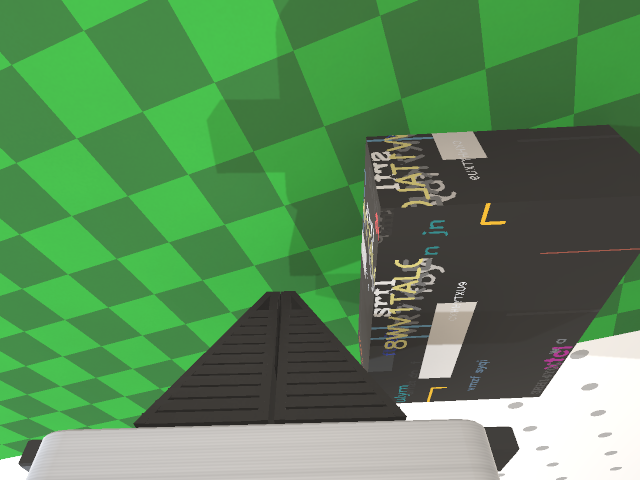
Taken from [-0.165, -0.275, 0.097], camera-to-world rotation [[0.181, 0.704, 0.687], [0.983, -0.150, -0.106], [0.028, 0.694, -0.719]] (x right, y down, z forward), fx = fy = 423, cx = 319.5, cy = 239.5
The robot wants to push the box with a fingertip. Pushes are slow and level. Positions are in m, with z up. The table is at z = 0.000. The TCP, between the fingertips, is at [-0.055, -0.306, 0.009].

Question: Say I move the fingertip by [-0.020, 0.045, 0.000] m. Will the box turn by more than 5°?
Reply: Yes

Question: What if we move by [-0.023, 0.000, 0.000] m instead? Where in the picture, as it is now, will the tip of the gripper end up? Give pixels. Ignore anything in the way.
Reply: [262, 254]
